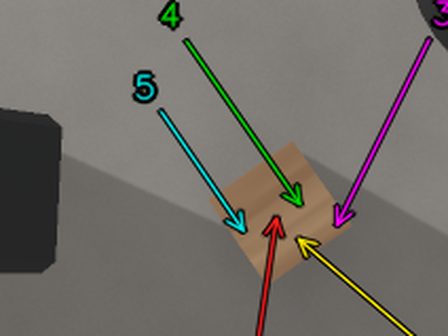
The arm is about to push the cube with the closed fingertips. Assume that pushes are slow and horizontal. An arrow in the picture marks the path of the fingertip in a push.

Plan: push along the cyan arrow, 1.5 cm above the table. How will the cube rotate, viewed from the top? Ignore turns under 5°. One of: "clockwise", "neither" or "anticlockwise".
anticlockwise

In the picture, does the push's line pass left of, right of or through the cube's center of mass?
Left of it

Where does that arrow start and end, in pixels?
From (161, 111) to (243, 230)
